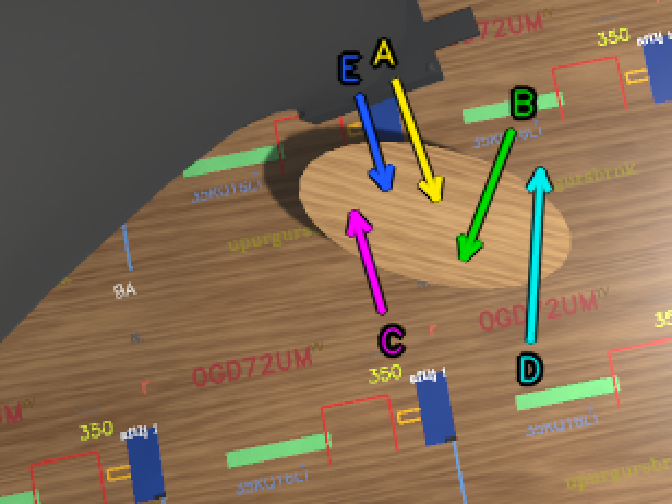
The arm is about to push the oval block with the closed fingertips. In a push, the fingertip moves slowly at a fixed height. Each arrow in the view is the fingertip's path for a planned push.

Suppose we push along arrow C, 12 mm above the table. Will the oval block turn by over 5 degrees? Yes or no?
Yes

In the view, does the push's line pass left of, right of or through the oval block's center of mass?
Left of it

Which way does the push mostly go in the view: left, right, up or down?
up
